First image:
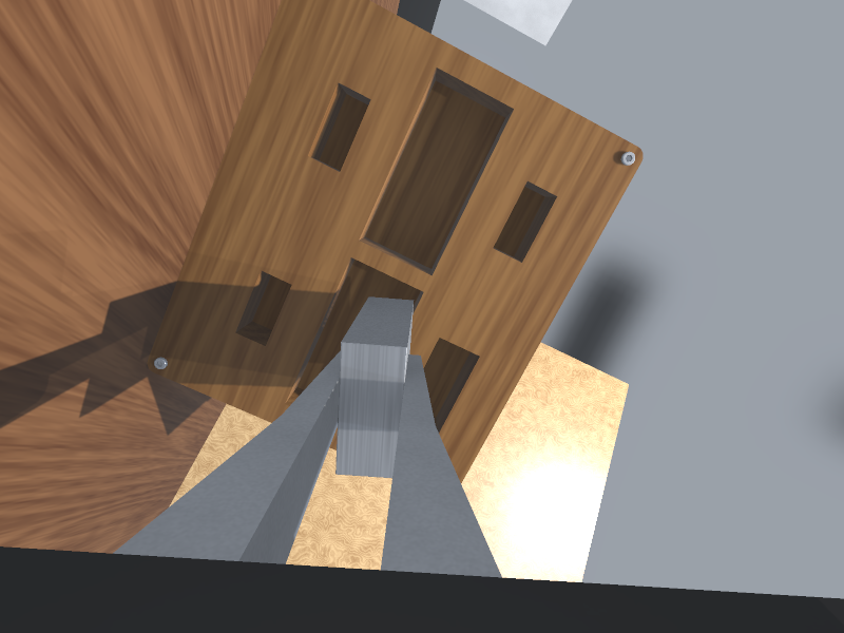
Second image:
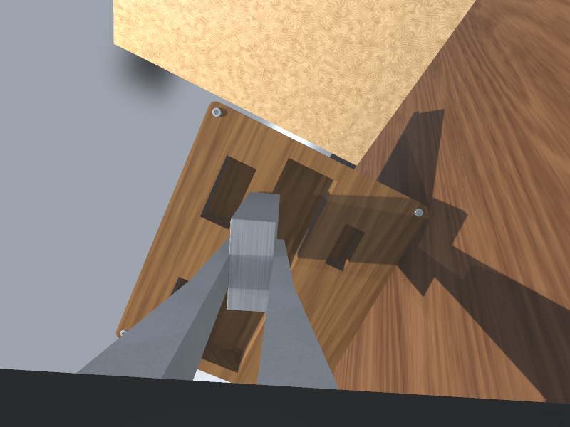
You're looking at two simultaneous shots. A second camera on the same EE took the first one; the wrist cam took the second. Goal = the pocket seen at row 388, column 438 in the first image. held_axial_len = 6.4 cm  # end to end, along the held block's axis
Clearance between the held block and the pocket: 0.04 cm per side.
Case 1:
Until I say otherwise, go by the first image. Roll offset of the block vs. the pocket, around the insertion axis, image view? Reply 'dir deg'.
ccw 21
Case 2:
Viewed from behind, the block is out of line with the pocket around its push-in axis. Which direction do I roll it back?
Clockwise
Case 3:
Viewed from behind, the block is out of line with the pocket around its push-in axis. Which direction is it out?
Counterclockwise
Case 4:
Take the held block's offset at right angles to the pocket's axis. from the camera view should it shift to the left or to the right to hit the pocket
to the right
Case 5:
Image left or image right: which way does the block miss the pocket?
Image left
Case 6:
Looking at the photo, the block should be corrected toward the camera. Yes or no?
No
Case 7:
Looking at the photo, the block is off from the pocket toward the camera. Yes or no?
Yes
